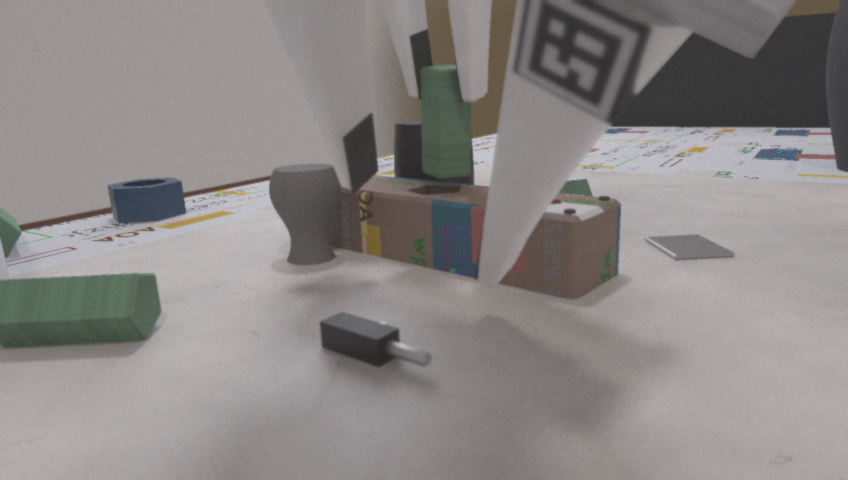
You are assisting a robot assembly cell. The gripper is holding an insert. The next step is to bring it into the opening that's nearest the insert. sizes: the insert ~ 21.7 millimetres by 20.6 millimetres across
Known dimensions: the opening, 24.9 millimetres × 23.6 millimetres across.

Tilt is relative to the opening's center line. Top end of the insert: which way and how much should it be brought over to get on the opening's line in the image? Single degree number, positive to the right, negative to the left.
-2°
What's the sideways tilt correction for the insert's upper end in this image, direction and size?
Left, 2°
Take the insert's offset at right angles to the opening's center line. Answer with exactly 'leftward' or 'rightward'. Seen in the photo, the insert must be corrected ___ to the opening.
leftward
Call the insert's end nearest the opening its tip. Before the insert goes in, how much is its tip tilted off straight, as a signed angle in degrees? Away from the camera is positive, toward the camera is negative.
+7°
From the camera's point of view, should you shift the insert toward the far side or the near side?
The near side
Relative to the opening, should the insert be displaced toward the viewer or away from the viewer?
Toward the viewer
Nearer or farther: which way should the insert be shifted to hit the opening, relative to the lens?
Nearer
